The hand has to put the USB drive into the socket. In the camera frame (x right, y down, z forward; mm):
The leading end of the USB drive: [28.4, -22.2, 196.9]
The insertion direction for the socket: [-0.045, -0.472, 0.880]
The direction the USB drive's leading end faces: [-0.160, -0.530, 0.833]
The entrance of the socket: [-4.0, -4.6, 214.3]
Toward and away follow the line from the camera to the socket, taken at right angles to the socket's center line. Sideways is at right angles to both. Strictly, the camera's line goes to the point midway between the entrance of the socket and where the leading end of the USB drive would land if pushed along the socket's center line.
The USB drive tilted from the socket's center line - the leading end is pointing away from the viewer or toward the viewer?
Toward
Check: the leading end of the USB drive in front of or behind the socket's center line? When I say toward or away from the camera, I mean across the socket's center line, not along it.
In front
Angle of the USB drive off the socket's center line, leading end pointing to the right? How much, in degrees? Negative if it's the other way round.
-5.4
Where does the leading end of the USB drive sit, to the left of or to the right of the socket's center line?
Right
